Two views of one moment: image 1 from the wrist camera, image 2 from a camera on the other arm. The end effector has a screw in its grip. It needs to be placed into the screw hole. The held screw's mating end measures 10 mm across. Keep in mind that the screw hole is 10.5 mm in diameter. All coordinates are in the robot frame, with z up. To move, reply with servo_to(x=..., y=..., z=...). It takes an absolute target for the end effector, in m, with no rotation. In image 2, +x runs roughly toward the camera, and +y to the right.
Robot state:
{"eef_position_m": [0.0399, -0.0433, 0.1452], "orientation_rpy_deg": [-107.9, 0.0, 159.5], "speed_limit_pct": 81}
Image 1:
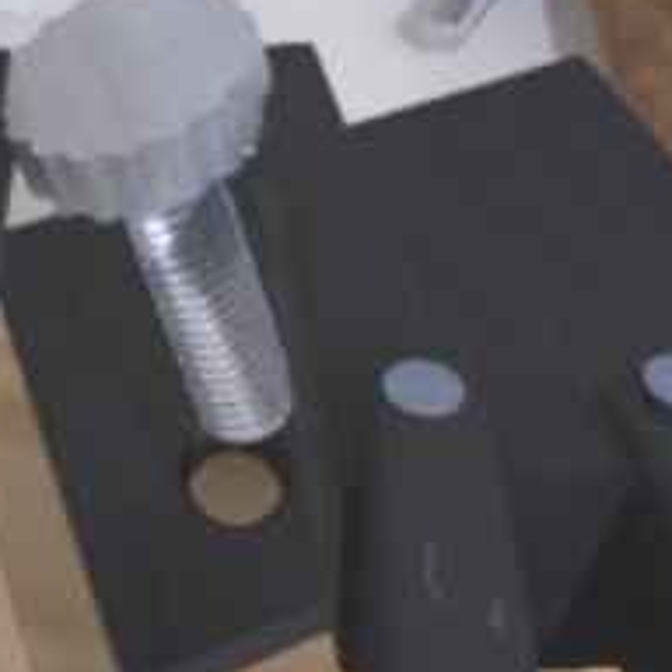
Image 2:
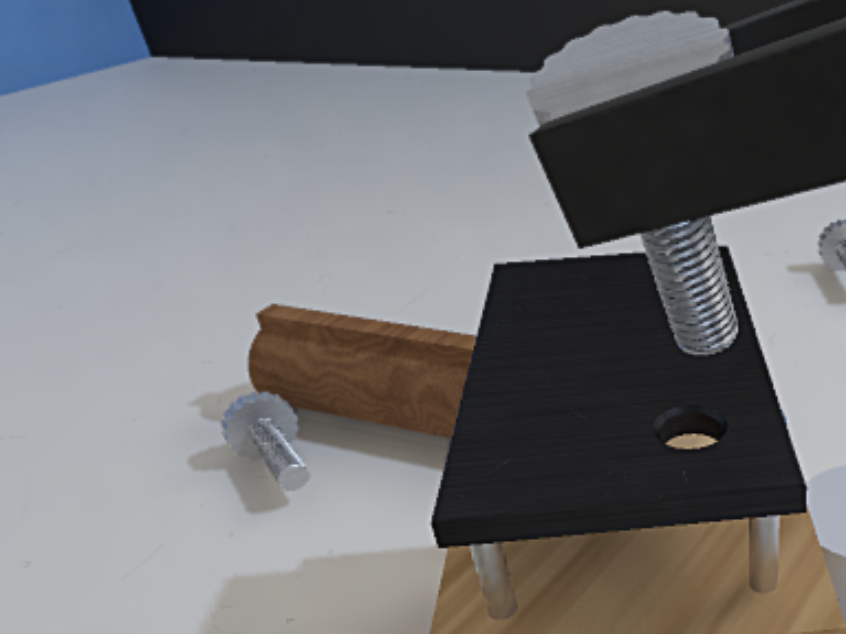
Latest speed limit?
81%
